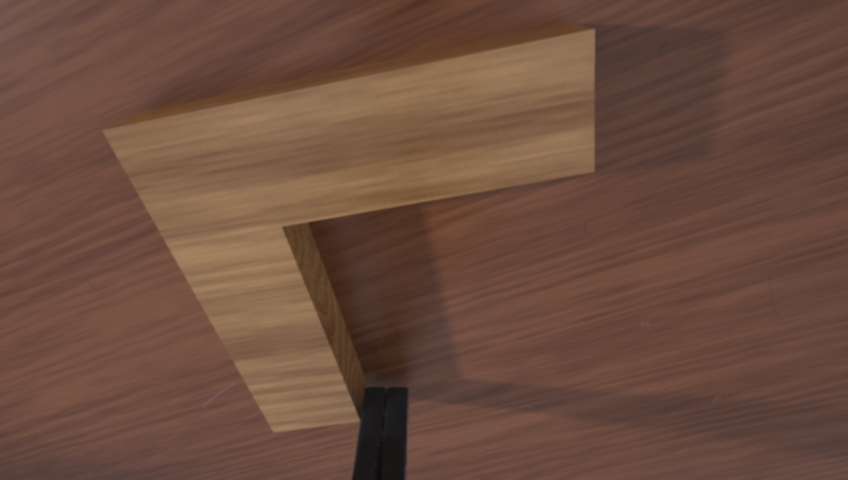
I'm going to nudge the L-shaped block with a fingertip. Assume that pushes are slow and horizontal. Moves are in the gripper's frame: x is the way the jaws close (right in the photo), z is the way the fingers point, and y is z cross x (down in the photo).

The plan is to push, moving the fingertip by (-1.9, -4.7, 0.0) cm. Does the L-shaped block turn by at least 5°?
Yes.
